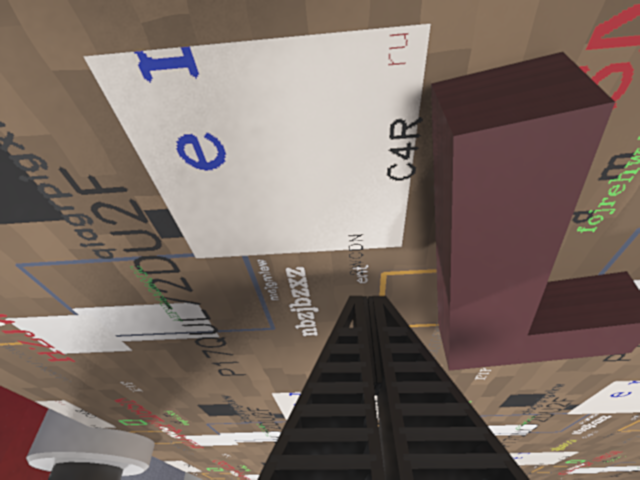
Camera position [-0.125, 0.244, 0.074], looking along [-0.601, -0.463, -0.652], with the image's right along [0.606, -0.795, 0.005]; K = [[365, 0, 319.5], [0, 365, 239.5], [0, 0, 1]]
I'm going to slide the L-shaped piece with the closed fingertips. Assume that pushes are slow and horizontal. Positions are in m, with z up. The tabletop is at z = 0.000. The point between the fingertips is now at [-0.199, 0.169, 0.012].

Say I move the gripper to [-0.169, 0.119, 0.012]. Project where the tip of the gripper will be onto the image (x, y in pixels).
[533, 312]

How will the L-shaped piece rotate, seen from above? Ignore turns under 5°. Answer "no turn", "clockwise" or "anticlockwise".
anticlockwise

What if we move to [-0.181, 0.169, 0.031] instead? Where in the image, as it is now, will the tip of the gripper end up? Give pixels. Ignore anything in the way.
[418, 339]

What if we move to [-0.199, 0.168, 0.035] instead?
[373, 374]

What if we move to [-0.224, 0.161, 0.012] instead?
[336, 337]
